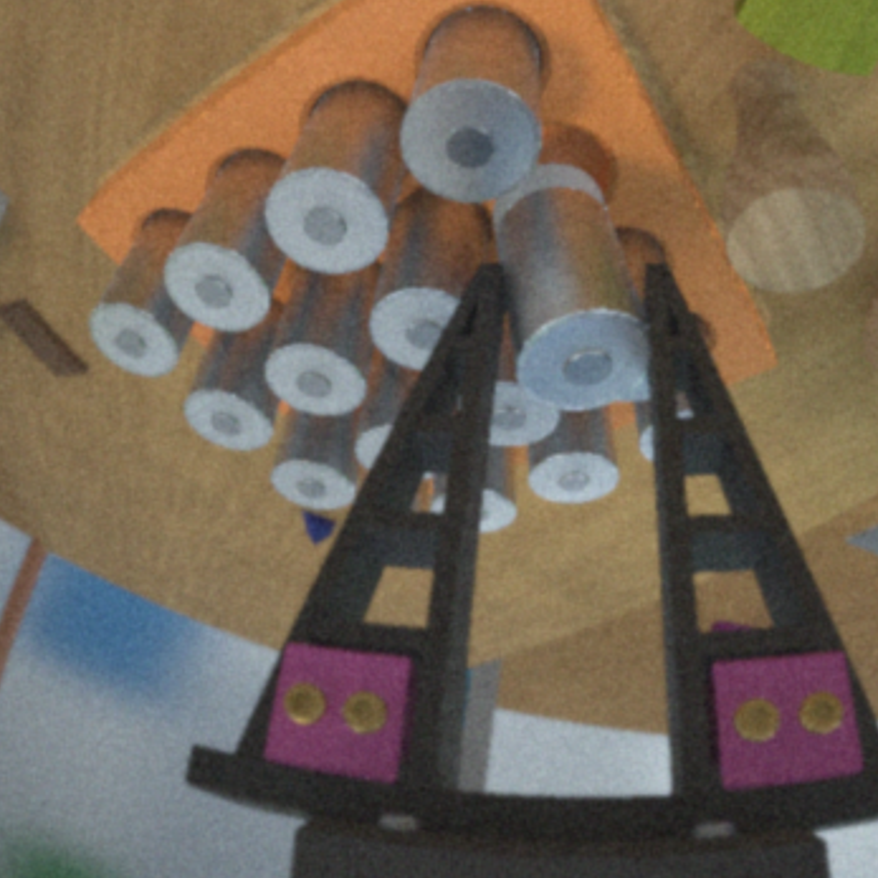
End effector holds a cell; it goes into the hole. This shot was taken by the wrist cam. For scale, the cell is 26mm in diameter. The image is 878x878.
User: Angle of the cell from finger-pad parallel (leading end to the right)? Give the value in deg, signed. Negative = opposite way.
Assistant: -11
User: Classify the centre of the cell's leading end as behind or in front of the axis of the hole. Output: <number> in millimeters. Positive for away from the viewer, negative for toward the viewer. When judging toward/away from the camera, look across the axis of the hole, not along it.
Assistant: +1.0
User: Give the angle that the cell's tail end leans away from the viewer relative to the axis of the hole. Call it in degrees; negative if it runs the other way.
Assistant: -1
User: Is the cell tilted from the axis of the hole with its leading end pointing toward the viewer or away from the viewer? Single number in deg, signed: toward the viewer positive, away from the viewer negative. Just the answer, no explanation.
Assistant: -1
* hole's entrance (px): (556,177)
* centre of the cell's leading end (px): (548,210)
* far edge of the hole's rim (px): (558,222)
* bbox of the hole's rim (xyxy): [501, 129, 611, 222]
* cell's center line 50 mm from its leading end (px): (587,364)
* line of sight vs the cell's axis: 35 degrees
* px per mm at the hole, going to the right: 4.0
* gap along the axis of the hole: 12.5 mm
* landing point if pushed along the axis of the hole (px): (547,181)
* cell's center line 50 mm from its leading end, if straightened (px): (556,369)
